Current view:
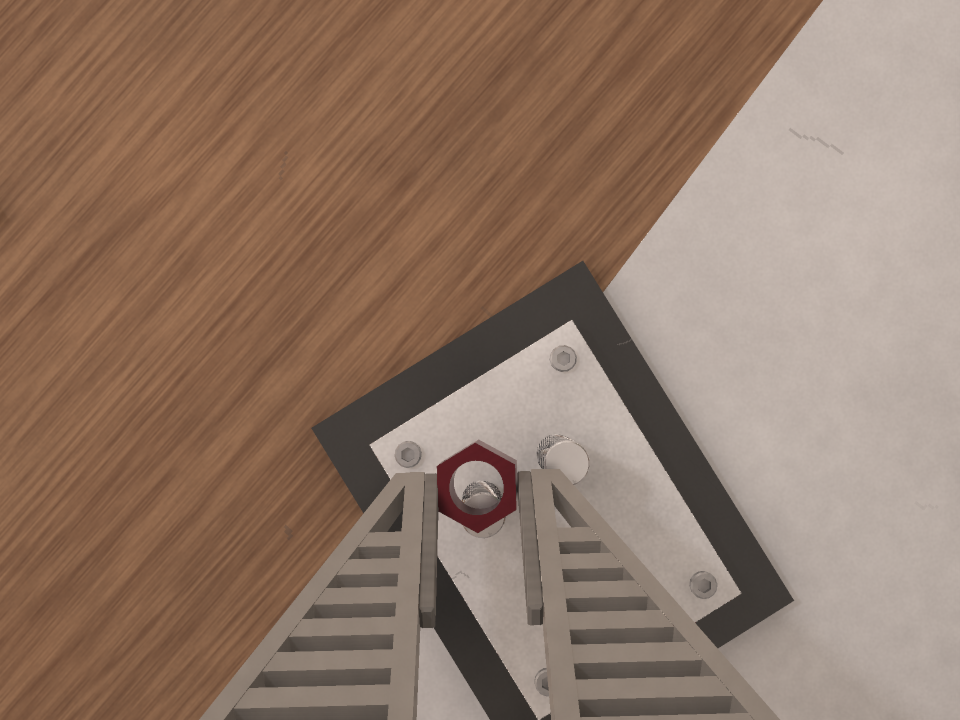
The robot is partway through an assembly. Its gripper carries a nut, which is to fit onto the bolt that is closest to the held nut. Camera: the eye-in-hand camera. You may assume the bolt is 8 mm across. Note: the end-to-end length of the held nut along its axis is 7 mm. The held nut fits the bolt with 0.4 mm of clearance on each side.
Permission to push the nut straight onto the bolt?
No. Tilt the nut's rear end 5° right, pivoting on its leading end. Shift the nut 0.5 mm right and 5.7 mm toward the bottom of the picture. Then push it straight on.
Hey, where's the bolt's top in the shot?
[482, 515]
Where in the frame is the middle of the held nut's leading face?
[479, 482]
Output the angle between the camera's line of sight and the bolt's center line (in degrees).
8
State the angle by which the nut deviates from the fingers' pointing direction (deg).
33
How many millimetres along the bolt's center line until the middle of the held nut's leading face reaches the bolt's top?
Hard to tell when looking along the axis: roughly 0 to 5 mm. A side view would help.
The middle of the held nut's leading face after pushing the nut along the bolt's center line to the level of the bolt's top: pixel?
[479, 482]
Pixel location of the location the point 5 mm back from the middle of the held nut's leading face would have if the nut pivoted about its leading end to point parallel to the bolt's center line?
[479, 485]
